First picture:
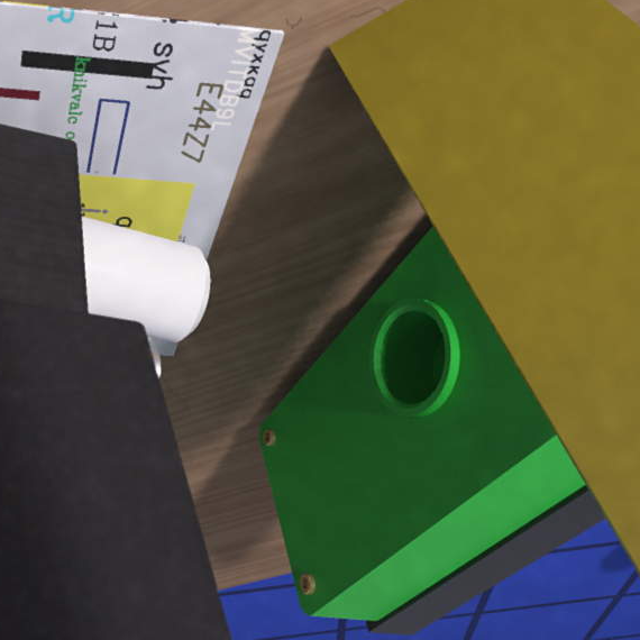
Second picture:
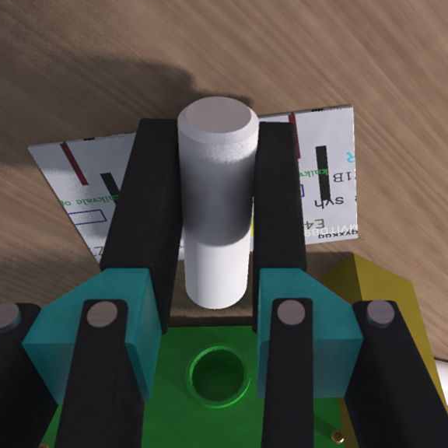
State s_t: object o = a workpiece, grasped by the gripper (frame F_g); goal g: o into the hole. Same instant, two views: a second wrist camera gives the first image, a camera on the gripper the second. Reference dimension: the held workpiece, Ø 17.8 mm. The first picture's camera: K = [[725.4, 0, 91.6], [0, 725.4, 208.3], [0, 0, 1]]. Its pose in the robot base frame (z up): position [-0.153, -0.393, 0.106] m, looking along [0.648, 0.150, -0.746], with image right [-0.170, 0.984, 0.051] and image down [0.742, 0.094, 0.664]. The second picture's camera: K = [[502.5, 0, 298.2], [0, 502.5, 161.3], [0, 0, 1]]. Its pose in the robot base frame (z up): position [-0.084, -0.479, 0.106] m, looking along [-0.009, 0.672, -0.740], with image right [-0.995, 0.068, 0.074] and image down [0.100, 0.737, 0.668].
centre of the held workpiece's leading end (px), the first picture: (192, 296)
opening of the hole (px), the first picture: (407, 355)
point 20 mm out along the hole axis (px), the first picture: (317, 339)
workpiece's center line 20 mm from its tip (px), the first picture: (89, 270)
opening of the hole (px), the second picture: (218, 372)
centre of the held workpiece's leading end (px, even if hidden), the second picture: (216, 286)
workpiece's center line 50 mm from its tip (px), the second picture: (218, 155)
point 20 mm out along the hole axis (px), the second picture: (217, 343)
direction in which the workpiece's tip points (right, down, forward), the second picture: [-0.11, 0.77, 0.63]
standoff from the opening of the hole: 0.0450 m
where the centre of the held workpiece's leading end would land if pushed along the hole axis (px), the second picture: (219, 359)
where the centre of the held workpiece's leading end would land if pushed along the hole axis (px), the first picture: (398, 336)
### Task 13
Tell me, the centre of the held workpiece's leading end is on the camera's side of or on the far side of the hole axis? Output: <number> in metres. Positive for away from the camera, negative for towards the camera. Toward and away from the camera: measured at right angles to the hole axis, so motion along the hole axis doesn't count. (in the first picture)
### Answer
+0.0031
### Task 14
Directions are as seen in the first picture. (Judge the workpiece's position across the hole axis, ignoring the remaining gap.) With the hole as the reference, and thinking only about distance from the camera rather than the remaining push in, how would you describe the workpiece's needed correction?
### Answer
Closer to the camera
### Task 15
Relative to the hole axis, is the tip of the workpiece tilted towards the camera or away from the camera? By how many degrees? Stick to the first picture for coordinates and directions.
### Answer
towards, 1°
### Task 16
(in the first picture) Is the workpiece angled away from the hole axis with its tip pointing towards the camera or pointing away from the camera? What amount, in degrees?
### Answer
towards, 1°
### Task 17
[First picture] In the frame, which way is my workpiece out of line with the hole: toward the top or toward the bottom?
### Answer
top
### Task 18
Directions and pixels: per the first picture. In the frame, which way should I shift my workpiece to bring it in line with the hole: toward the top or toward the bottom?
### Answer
bottom
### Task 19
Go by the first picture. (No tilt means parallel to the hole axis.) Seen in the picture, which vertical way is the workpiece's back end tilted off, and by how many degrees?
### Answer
Up, 3°
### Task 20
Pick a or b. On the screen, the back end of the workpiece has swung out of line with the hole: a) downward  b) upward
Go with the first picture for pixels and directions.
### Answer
b
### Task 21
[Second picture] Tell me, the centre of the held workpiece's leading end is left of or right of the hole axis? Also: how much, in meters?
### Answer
right, 0.0005 m
